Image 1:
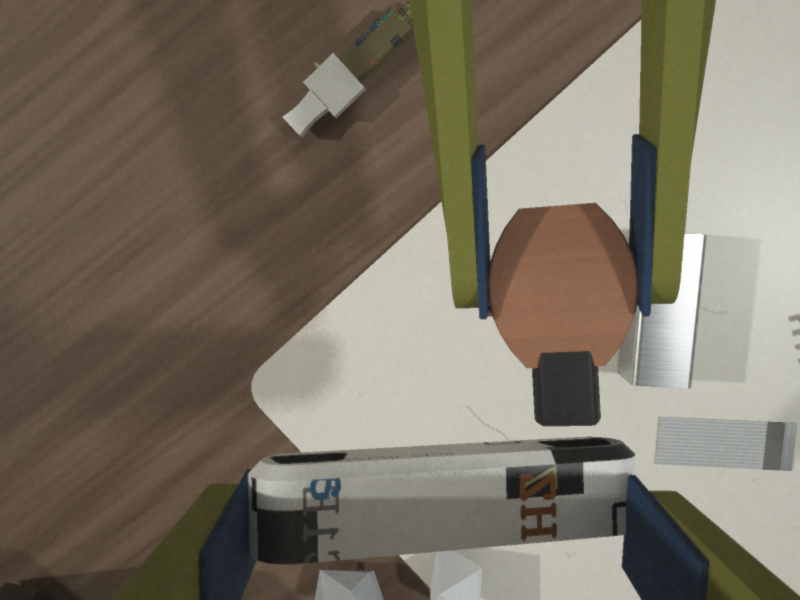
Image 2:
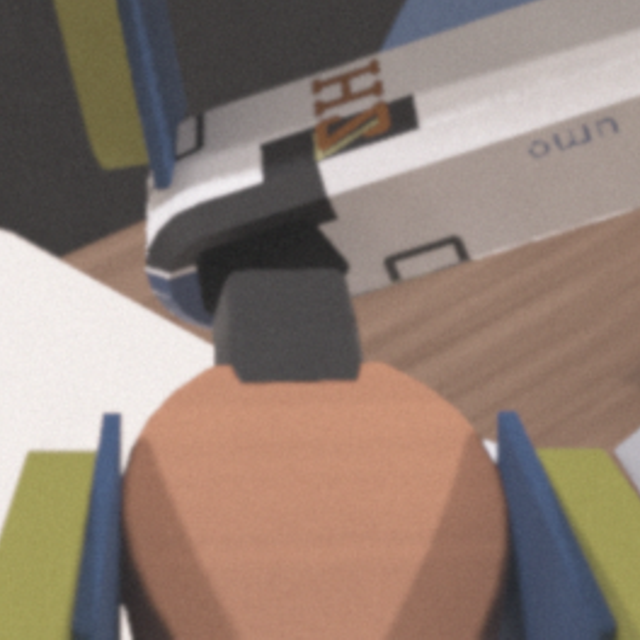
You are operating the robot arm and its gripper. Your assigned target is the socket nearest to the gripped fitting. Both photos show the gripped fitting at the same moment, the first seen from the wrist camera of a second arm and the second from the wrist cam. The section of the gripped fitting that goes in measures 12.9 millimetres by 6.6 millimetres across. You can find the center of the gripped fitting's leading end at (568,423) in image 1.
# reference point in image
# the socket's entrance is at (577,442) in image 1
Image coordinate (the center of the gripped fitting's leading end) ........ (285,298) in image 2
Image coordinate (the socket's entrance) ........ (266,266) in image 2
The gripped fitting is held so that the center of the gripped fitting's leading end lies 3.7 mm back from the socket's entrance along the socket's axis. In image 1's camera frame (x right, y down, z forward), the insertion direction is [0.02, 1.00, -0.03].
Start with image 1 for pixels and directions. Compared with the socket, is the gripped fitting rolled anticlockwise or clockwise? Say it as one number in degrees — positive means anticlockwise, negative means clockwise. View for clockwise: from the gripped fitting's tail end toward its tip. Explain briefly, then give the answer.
Across its tip, its midline runs from (536,424) to (600,422)
Matched to the socket, that would run from (539,426) to (596,420)
So it's rolled about 22° clockwise
Answer: -22
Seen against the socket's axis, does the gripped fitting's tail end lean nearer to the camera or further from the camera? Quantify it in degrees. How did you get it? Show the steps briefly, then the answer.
If it were straight, the gripped fitting would be seen about 81° from end-on
It's seen about 80° from end-on
Its tail end leans 81 - 80 = 1° nearer to the camera, so its tip points further from the camera
Answer: 1 degree nearer
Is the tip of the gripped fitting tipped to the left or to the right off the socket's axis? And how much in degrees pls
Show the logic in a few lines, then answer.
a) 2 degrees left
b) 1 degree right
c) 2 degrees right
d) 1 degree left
Tip at (568,423)
30 mm back along its center line: (559,270)
If it were straight, that would be at (564,270)
The difference has a component of 4.6 px to the left
At about 5.22 px/mm, that's 4.6 / 5.22 = 0.9 mm
Its tail end leans asin(0.9 / 30) = 2° that way, so its tip points to the right
Answer: c
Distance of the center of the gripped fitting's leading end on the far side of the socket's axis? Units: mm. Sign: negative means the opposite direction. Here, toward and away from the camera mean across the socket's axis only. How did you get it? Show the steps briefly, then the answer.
Image 1: tip at (568,423), socket at (577,442)
Image 2: tip at (285,298), socket at (266,266)
Let g be the gap along the axis, d the offset away from image 1's camera, and s the offset to the right in image 1
s ≈ -1.6 mm
In image 1 it looks 3.7 mm out along the axis: 0.98 g + 0.17 d = 3.7
In image 2 it looks 2.8 mm out along the axis: 0.64 g + 0.77 d - 0.09 s = 2.8
Solving: g = 3.7 mm, d = 0.4 mm
Answer: 0.4
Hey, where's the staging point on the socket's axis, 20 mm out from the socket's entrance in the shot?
(574,339)
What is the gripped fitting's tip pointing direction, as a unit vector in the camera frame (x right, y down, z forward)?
[0.05, 1.00, -0.01]
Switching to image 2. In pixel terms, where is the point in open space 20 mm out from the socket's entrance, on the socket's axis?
(274,430)
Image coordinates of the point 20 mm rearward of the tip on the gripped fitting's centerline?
(304,466)
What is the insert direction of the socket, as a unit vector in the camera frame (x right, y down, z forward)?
[-0.02, -0.46, 0.89]
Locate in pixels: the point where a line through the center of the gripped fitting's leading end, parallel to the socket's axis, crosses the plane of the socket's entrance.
(283,271)
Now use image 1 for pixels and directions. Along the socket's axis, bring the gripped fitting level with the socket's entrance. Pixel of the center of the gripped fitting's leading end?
(568,442)
